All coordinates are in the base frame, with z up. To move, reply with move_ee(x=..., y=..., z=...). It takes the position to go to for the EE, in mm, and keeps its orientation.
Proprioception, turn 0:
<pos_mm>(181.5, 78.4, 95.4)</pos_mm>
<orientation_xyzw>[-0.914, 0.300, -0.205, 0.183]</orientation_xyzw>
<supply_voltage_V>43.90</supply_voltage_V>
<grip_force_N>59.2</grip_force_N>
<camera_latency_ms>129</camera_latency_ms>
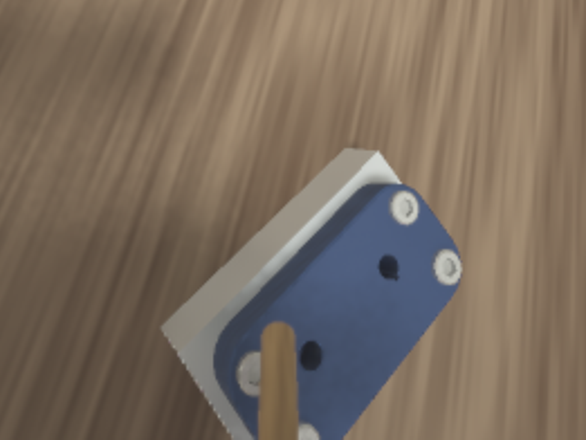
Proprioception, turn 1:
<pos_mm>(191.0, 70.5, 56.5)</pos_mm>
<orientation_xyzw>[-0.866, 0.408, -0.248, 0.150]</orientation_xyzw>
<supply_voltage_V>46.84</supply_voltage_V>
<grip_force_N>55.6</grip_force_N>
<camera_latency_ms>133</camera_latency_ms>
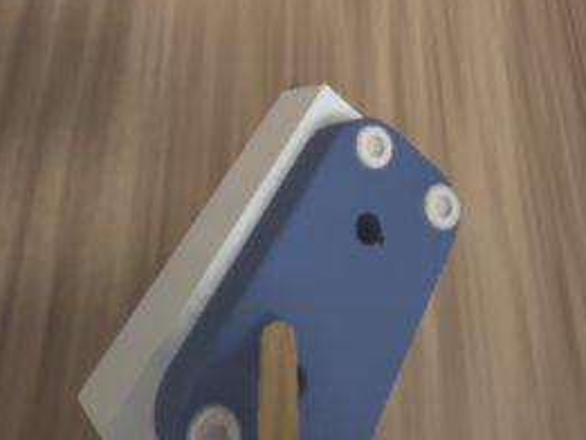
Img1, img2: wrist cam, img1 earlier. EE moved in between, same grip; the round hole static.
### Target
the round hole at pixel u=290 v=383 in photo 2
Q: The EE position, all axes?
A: (191.0, 70.5, 56.5)
